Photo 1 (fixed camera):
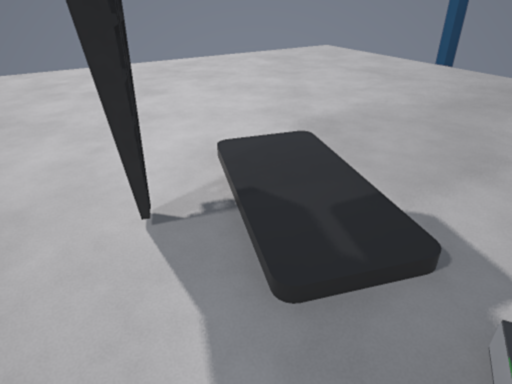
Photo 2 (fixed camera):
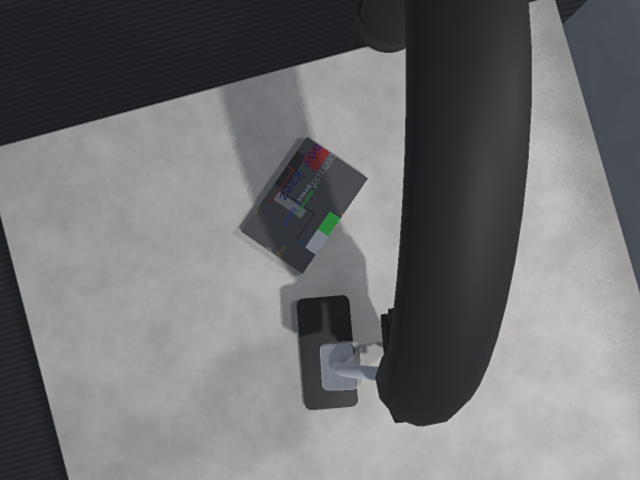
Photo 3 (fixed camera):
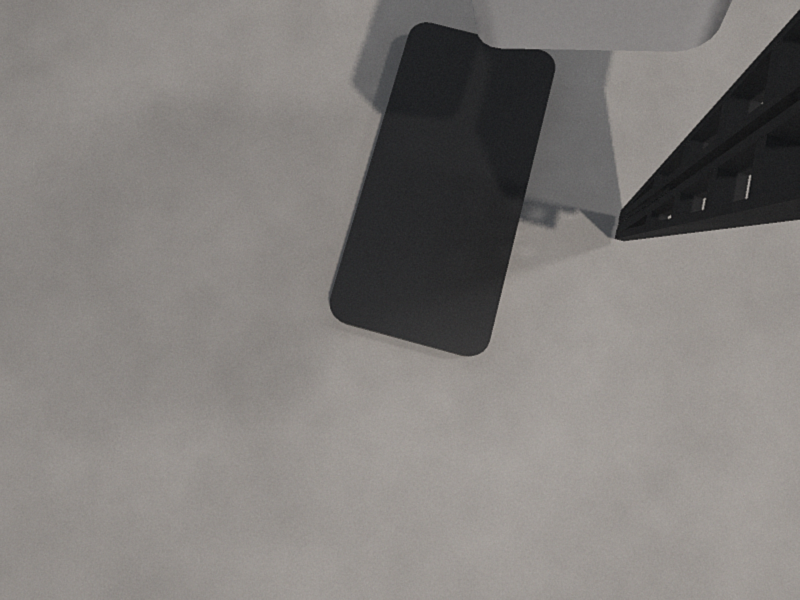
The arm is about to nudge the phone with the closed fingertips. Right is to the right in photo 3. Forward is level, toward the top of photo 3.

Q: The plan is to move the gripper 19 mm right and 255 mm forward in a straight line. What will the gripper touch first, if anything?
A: The notebook
